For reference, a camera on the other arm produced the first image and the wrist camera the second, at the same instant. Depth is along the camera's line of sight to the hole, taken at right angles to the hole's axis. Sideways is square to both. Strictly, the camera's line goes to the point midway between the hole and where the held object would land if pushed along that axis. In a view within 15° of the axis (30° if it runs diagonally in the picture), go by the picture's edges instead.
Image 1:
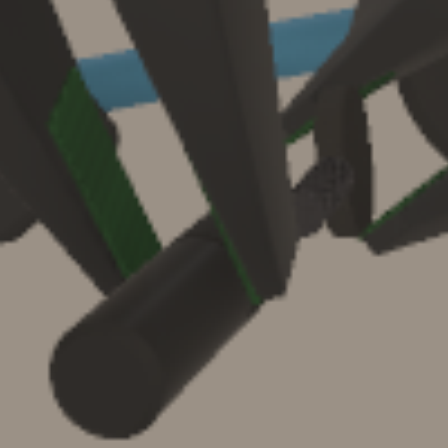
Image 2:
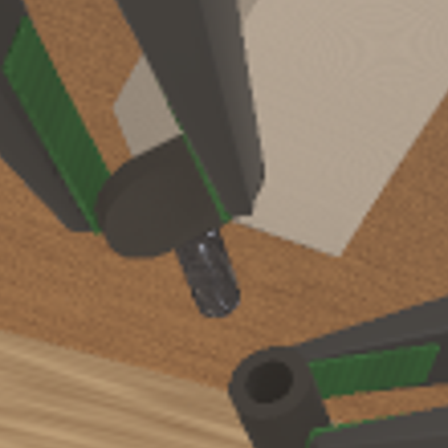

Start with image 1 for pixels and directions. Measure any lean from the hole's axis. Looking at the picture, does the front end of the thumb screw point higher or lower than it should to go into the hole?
lower
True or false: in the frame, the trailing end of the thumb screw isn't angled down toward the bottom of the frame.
True
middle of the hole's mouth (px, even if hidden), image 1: (240, 253)
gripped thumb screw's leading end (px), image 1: (301, 215)
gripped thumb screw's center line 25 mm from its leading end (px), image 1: (351, 154)
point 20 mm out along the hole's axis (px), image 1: (297, 201)
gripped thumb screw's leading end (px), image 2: (219, 300)
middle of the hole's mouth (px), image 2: (269, 381)
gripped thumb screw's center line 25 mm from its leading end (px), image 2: (173, 174)
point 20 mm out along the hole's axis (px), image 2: (231, 294)
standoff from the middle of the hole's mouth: 19.7 mm
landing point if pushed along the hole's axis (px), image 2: (257, 385)
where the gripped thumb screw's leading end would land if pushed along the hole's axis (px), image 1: (245, 267)
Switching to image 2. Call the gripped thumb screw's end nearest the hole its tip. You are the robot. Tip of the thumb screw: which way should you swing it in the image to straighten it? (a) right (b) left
a
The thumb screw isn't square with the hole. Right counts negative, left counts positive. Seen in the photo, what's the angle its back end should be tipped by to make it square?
2°
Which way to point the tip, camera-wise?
Toward the camera.
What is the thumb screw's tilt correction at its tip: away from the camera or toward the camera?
The tip needs 3° toward the camera.
